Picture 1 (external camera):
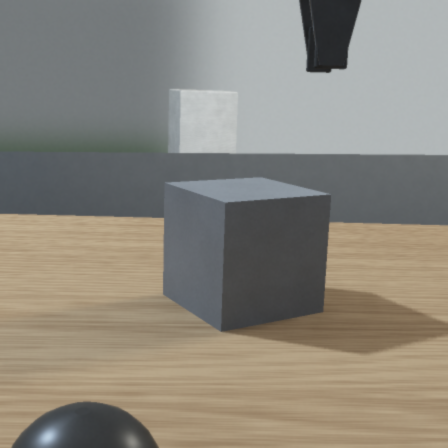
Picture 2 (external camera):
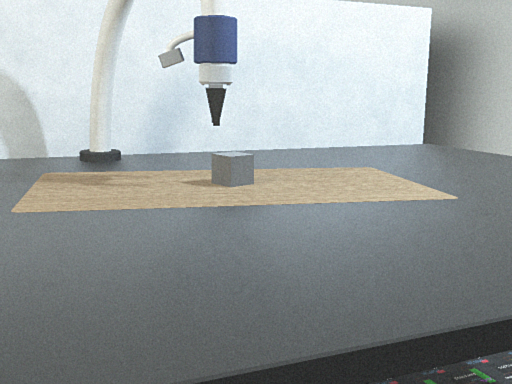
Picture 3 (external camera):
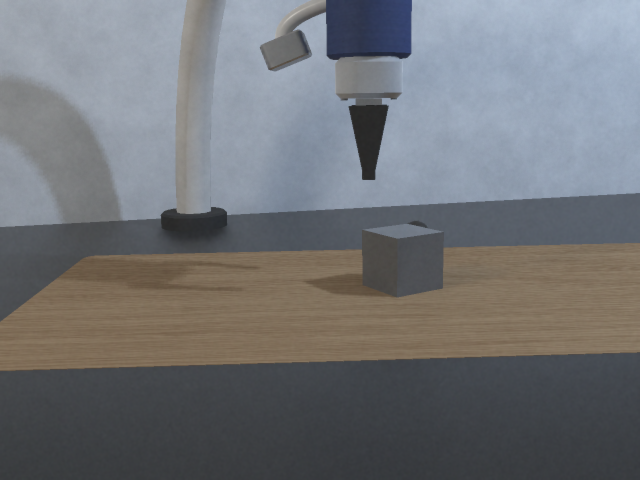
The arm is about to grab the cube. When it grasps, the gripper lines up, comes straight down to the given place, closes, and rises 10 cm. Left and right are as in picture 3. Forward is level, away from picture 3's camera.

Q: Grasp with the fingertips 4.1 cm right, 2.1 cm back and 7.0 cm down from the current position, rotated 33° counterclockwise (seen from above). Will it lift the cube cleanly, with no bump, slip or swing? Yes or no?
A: No
